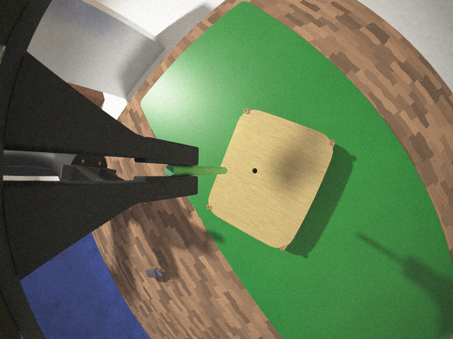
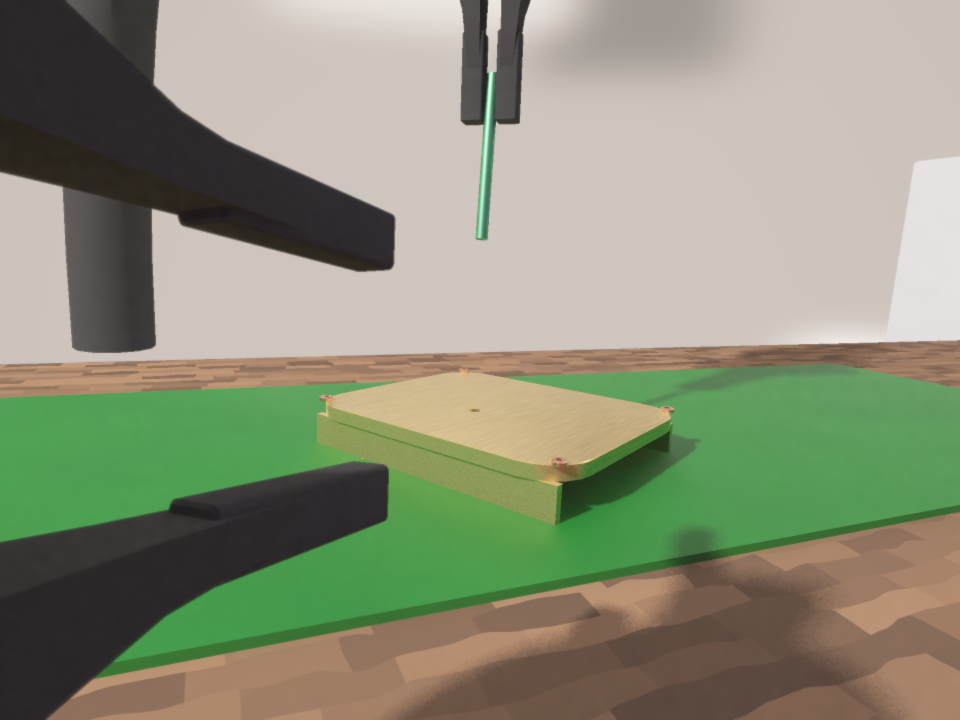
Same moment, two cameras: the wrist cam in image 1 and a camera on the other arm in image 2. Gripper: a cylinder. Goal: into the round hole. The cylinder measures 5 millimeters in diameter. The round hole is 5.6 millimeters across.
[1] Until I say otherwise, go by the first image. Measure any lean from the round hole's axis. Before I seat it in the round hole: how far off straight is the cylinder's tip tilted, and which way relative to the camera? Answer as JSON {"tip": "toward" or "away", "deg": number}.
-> {"tip": "away", "deg": 7}
